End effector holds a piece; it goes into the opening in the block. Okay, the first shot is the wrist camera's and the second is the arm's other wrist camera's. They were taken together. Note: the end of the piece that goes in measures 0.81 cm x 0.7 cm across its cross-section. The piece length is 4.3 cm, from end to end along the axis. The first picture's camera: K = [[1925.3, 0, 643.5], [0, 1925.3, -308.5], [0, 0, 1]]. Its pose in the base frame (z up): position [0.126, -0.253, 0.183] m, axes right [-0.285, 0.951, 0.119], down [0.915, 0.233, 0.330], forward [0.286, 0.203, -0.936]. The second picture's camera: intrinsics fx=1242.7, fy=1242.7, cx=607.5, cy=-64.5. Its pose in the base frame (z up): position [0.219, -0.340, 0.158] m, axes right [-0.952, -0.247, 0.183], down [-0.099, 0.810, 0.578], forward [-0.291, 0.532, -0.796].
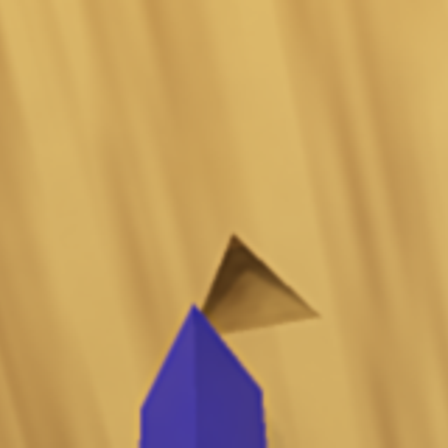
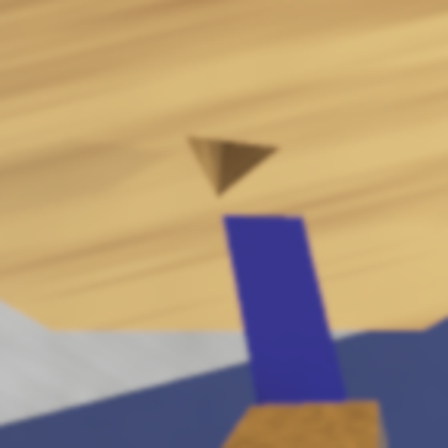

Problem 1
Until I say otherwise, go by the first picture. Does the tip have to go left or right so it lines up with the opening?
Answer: Right
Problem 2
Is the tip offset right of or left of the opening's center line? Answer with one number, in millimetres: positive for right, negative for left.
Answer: -2.8
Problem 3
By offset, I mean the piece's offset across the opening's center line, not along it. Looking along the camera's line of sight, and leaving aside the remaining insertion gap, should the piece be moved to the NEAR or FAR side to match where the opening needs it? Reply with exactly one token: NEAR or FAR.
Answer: FAR
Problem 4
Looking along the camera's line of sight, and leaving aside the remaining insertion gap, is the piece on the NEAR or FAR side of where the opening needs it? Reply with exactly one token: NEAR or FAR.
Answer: NEAR
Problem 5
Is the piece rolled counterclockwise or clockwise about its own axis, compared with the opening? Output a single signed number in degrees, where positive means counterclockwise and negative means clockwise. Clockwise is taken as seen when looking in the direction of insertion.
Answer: -6.4
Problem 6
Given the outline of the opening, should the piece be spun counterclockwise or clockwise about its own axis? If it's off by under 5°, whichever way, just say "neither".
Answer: Counterclockwise
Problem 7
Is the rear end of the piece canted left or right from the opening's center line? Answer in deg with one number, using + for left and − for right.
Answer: -4.9
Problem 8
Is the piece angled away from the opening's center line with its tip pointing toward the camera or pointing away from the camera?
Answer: Away
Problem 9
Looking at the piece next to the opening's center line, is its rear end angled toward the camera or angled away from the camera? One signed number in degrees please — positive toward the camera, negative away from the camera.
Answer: 11.5
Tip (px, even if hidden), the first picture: (198, 362)
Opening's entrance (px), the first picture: (247, 297)
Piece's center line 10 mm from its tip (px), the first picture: (200, 439)
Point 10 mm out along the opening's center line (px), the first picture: (237, 386)
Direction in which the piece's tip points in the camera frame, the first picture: [-0.23, -0.15, 0.96]
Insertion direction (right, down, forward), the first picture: [-0.12, -0.33, 0.94]
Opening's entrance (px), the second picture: (228, 160)
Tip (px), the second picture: (254, 226)
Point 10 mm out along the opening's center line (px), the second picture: (222, 233)
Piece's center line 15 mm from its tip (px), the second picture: (282, 360)
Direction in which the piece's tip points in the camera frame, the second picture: [-0.36, -0.64, 0.68]
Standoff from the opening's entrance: 11.8 mm
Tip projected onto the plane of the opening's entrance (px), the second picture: (259, 140)
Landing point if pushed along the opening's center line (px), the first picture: (214, 257)
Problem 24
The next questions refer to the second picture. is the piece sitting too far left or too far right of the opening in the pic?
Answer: too far right
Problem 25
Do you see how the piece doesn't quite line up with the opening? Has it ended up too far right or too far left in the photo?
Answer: It's ended up too far right.
